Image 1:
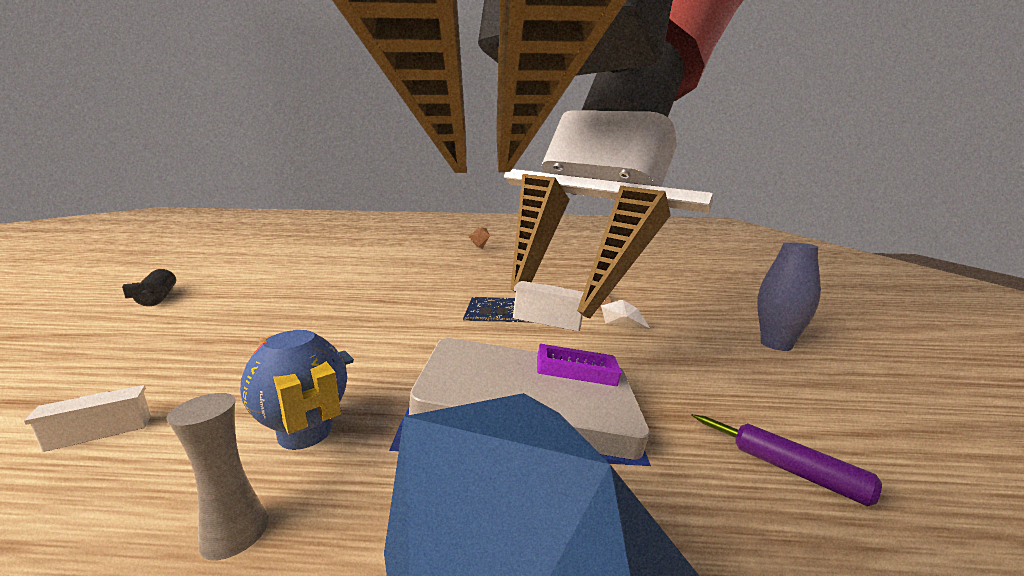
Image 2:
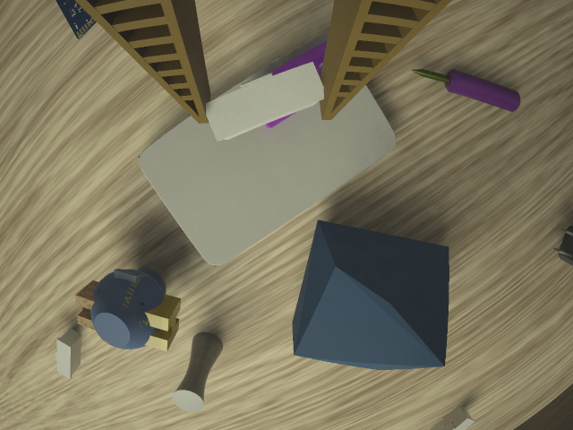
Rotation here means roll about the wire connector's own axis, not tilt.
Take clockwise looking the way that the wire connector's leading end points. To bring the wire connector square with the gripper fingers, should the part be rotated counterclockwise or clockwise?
clockwise

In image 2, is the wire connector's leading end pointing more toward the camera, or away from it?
away

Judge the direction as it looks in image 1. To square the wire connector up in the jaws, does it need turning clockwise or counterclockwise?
clockwise

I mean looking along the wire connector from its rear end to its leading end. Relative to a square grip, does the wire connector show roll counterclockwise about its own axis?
yes

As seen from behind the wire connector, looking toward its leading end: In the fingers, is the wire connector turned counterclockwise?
yes
